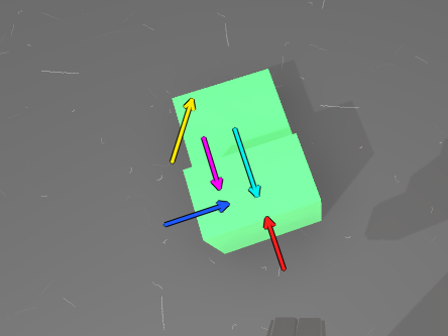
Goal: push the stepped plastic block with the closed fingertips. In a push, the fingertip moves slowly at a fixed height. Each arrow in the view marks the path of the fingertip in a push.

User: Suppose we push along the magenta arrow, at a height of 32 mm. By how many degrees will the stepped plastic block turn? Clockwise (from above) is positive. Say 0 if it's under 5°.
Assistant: -23
